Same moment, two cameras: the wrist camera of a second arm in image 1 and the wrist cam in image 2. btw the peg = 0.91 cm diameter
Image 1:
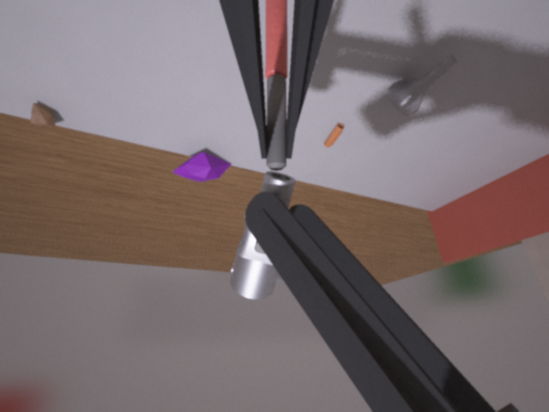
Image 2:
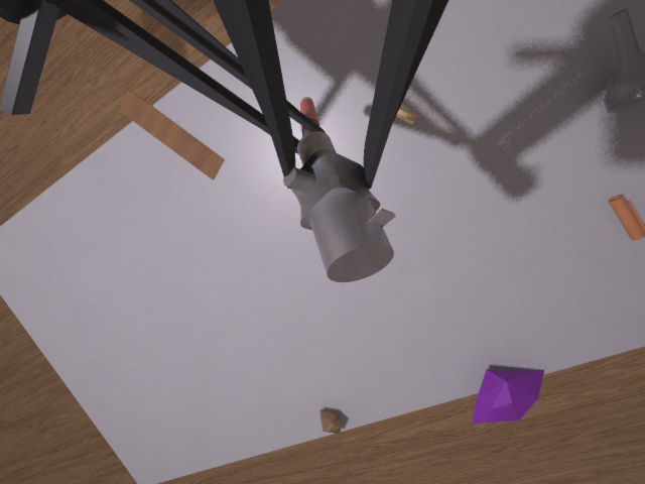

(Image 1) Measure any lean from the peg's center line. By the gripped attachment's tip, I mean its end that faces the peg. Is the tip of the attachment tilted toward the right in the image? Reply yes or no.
yes
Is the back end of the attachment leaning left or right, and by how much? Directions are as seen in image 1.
Left, 14°
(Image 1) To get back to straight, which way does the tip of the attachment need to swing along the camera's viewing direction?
Away from the camera
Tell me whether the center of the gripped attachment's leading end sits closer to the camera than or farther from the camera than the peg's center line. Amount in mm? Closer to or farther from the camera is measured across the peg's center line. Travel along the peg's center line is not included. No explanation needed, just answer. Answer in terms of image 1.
1.2 mm closer
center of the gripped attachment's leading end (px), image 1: (280, 176)
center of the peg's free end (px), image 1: (276, 169)
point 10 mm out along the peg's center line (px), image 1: (276, 191)
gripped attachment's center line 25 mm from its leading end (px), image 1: (267, 226)
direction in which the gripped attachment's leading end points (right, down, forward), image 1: [0.25, -0.91, -0.34]
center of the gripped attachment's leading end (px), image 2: (314, 145)
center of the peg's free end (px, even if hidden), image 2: (313, 148)
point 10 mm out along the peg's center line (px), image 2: (314, 154)
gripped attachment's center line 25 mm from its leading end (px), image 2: (331, 189)
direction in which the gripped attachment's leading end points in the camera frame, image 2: [-0.27, -0.81, 0.51]
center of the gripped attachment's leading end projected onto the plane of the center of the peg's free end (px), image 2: (313, 143)
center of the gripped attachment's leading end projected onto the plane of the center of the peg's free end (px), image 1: (280, 168)
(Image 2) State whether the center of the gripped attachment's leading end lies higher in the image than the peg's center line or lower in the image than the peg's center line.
higher
